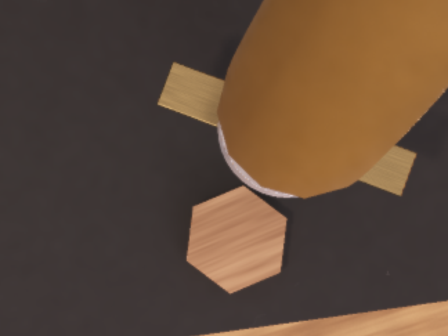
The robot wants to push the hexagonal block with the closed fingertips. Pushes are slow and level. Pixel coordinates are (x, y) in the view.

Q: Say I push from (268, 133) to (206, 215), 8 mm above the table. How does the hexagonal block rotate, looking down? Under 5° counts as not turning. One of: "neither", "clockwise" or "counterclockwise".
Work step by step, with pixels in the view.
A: In the view, it goes mostly down.
The center of mass is at (236, 239).
The push's line passes left of the center of mass.
Pushing down, left of the center of mass, turns it counterclockwise.
Answer: counterclockwise
